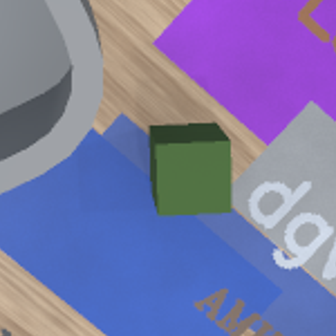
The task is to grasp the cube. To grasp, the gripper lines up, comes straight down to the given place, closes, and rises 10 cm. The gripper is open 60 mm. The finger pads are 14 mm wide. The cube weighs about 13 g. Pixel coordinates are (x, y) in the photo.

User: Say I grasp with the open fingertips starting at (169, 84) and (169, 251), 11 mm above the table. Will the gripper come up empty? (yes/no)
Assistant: no
